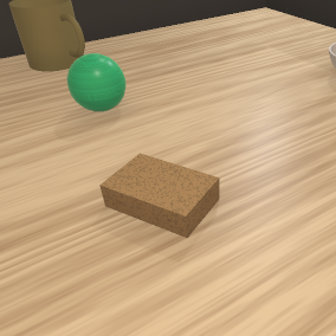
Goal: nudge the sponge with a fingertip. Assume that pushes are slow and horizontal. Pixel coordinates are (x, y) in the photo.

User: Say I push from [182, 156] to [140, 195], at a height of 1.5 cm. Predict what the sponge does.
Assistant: It slides, and turns counterclockwise by about 40° (seen from above).
